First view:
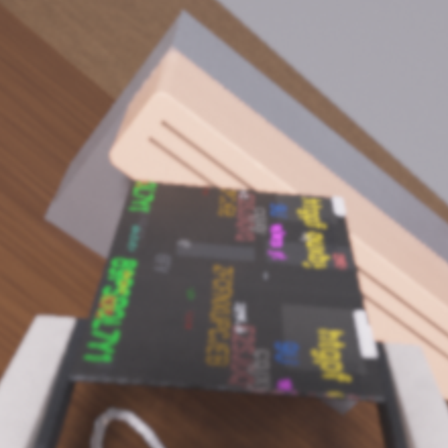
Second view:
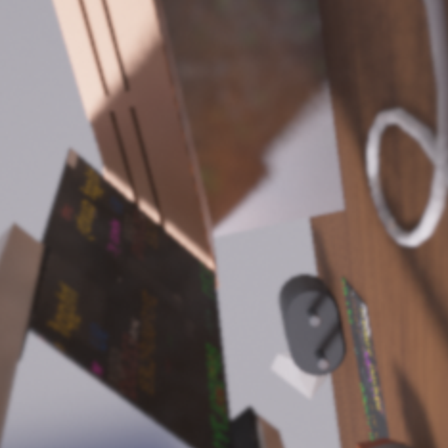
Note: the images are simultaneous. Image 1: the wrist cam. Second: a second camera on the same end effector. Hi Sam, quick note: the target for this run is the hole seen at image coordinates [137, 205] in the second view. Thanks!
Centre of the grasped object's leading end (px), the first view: [237, 189]
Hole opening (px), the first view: [247, 186]
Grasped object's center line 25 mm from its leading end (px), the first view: [236, 232]
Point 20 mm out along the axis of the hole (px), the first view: [247, 219]
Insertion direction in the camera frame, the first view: [-0.02, -0.52, 0.85]
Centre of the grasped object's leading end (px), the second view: [145, 212]
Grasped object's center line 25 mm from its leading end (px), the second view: [142, 254]
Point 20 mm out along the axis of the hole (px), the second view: [135, 237]
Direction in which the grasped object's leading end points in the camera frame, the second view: [-0.02, -0.52, 0.85]
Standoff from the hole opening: 1.7 mm
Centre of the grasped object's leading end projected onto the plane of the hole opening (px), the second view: [145, 210]
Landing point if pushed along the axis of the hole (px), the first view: [237, 187]
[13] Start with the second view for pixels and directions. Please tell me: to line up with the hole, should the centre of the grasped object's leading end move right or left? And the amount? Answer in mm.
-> Left, 2.3 mm
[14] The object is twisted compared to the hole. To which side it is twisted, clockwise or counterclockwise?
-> Counterclockwise
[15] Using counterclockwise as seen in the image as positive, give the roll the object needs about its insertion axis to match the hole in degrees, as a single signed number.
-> -33
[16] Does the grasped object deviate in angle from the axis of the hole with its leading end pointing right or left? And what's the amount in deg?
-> 0°
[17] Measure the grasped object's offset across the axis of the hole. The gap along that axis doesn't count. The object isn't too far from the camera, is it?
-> Yes, it is.
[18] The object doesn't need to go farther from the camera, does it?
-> No, it doesn't.
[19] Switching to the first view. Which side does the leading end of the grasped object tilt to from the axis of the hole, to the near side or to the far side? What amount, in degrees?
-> 0°
